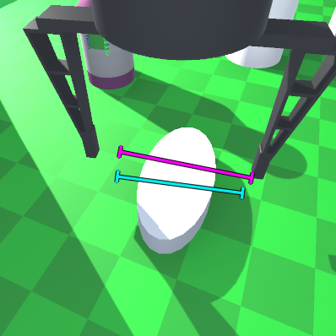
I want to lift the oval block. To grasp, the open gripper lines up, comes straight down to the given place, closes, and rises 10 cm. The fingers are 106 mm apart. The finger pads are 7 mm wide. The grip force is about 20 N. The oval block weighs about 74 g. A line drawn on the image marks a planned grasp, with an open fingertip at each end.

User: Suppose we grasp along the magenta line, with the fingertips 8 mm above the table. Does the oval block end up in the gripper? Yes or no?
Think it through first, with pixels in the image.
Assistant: Open fingertips: (120, 151) and (251, 178)
Way in: clear.
The fingers overlap it by 11 mm from their tips.
Width at the pads: 49 mm
Once gripped, the pads press on it about 10° from head-on.
Weight: about 74 g
Center of mass: (177, 182), 20 mm horizontally from the middle of where it's gripped
The pads can hold that.
Answer: Yes
